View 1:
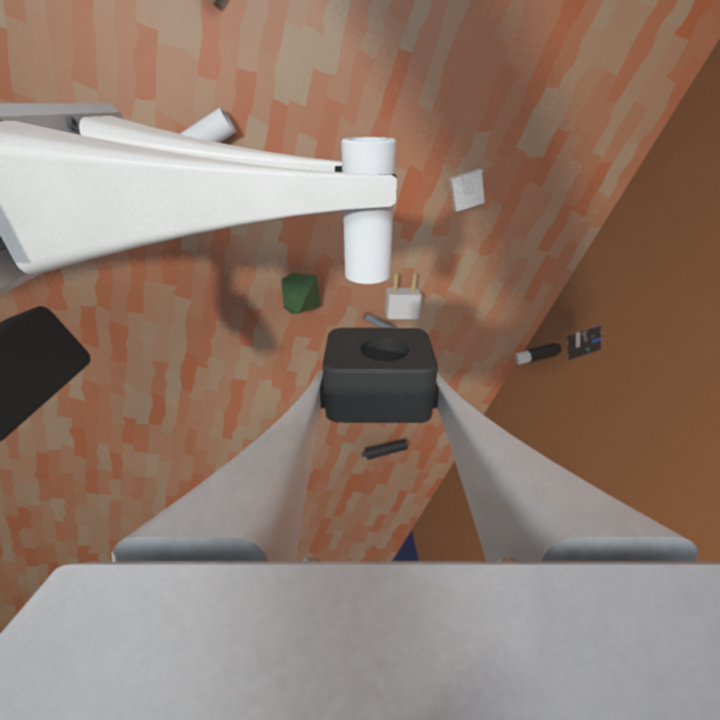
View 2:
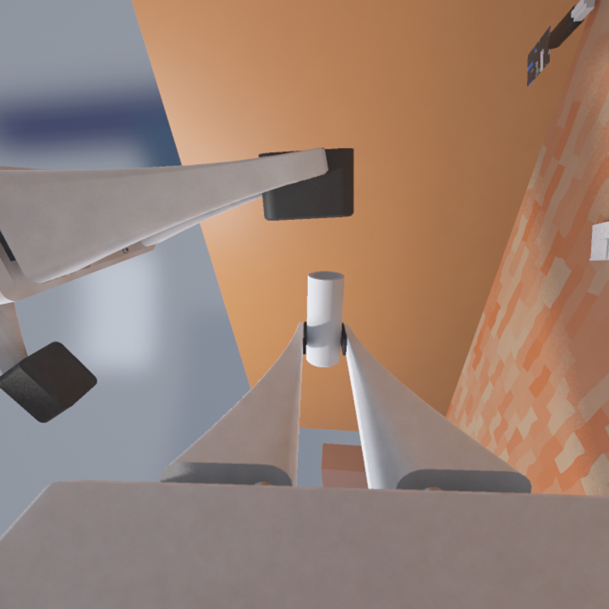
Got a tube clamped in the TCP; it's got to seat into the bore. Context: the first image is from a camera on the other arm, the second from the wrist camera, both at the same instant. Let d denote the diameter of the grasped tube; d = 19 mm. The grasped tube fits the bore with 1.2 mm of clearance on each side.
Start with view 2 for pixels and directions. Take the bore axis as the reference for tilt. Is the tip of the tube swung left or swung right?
It's swung right.

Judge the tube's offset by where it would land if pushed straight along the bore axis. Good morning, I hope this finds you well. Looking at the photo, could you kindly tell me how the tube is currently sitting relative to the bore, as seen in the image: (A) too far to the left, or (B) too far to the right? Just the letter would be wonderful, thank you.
B

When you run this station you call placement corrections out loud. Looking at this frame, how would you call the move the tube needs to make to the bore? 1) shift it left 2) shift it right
1

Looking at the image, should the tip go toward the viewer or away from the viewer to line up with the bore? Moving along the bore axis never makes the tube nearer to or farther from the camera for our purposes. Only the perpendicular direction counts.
Away
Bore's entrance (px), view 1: (384, 348)
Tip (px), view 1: (367, 274)
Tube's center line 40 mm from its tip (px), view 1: (368, 168)
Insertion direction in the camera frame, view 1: [0.00, 0.86, 0.51]
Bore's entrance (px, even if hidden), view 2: (305, 214)
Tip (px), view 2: (326, 275)
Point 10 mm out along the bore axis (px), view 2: (306, 234)
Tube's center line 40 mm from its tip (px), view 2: (323, 344)
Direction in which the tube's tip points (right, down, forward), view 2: [0.01, -0.94, -0.34]
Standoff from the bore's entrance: 30 mm
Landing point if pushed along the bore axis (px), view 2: (324, 215)
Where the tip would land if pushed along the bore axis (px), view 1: (367, 338)
